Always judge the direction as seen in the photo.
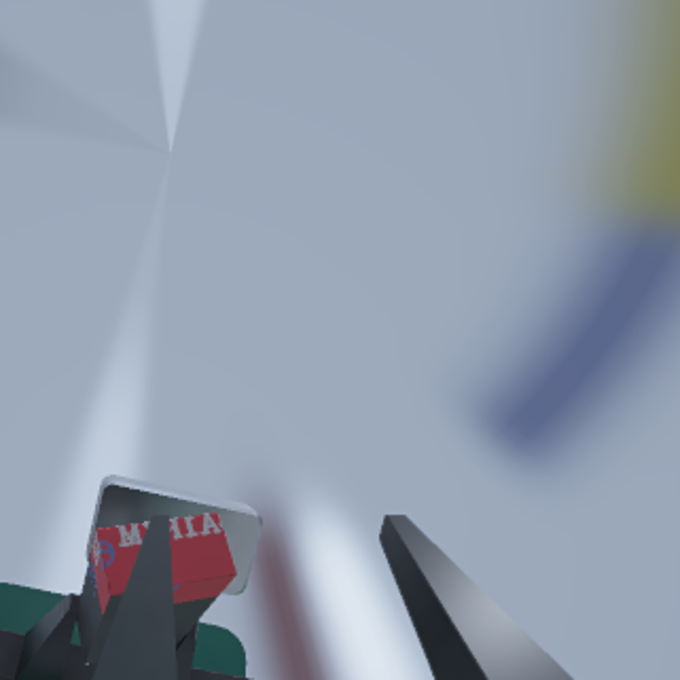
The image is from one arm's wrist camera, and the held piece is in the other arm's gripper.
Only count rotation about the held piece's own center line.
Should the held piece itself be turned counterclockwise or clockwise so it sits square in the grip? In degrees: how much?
clockwise, 22°

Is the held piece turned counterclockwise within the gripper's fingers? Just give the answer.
yes
